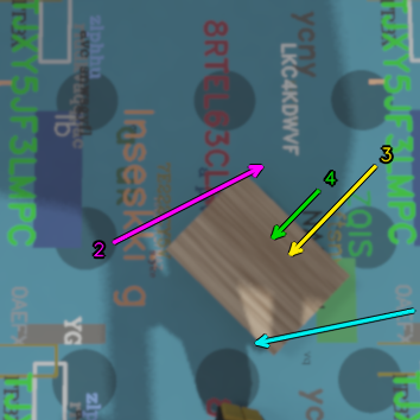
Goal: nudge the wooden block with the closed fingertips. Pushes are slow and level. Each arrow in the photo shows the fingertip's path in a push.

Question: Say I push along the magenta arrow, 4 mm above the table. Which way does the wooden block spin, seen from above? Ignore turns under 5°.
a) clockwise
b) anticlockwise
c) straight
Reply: a
